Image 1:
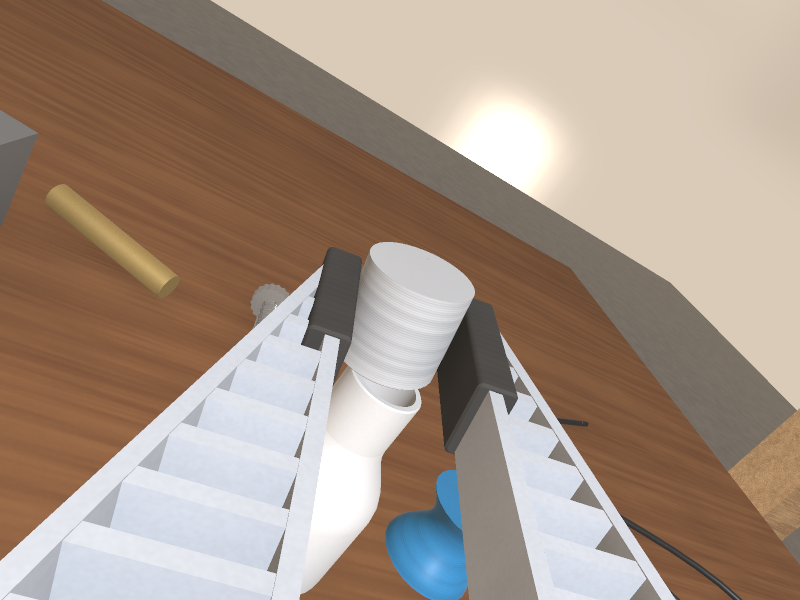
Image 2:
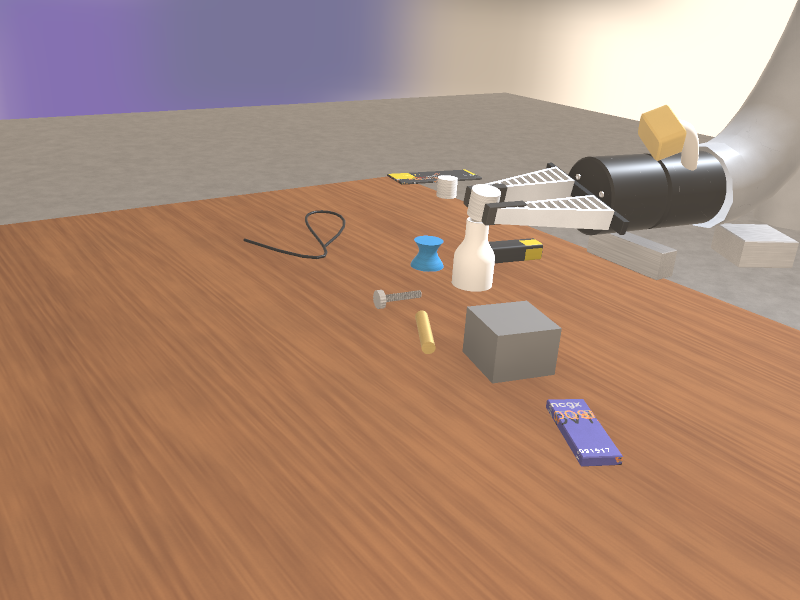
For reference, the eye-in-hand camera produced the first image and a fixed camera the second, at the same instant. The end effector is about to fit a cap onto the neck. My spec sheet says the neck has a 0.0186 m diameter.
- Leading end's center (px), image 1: (383, 356)
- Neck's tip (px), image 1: (387, 381)
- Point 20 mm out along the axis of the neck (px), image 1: (438, 315)
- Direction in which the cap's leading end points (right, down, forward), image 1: [-0.37, 0.83, 0.42]
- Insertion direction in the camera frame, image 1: [-0.55, 0.75, 0.38]
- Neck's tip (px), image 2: (478, 219)
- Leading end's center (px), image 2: (481, 215)
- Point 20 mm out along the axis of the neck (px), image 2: (480, 195)
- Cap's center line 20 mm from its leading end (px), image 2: (486, 192)
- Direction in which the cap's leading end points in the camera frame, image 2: [-0.13, 0.83, 0.55]
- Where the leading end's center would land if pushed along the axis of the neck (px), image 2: (480, 221)
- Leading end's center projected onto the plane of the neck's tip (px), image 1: (371, 372)
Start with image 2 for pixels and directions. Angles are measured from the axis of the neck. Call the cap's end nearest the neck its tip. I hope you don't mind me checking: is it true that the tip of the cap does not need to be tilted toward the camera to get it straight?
No
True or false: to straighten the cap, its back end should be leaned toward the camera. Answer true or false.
false
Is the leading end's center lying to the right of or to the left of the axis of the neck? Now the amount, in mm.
Right, 2.0 mm
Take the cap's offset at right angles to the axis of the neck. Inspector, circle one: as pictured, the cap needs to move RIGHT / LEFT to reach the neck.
Left
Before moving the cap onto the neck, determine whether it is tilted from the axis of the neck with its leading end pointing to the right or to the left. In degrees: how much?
Left, 5.8°
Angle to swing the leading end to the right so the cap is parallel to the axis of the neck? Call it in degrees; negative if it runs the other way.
+5.8
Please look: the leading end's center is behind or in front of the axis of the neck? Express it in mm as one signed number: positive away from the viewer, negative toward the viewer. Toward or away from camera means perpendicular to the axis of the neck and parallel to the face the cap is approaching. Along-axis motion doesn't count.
-3.7
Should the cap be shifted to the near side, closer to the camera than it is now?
No
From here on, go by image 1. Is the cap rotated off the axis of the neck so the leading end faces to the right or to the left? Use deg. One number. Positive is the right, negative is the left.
+10.7
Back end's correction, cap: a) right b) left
a
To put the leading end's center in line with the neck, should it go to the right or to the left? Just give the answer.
Right
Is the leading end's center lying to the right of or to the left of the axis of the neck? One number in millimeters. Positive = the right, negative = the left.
-4.0
